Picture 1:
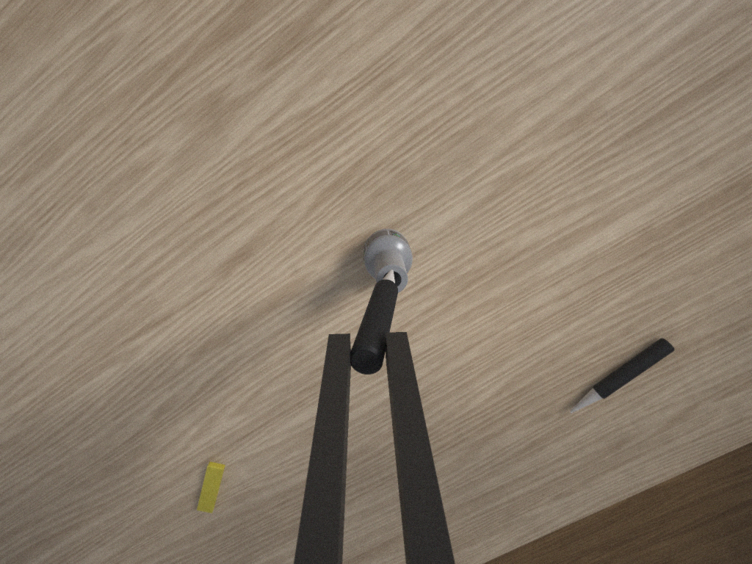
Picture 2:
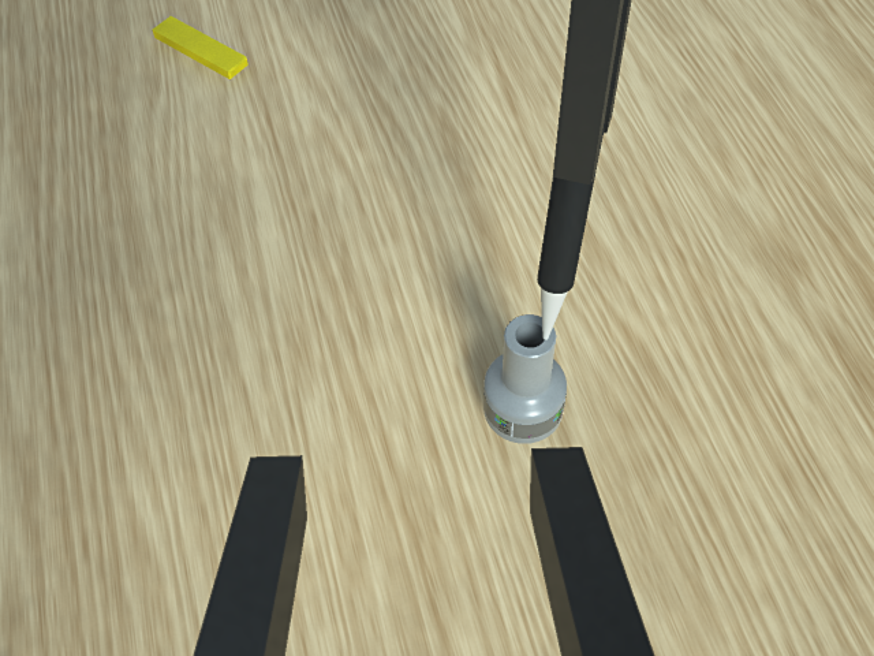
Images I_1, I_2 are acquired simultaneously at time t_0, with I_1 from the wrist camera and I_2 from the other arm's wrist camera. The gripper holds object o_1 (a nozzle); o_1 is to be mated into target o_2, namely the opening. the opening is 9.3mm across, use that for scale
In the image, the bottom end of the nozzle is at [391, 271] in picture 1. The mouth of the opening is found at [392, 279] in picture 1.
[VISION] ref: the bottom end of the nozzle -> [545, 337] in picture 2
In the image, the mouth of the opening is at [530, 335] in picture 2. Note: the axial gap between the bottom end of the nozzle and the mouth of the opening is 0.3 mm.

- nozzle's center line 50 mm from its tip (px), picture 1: [378, 317]
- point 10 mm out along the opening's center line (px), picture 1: [393, 287]
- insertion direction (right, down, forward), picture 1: [-0.03, -0.38, 0.92]
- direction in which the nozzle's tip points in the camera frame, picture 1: [0.14, -0.37, 0.92]
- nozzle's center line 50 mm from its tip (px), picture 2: [567, 212]
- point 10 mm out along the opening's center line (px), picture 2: [532, 316]
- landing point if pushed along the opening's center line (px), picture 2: [545, 338]
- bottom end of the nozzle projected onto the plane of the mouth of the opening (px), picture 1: [391, 271]

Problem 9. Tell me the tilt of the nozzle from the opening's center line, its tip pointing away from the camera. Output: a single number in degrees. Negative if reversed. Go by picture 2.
-10

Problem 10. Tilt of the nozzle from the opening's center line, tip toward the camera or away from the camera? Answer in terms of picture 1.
away
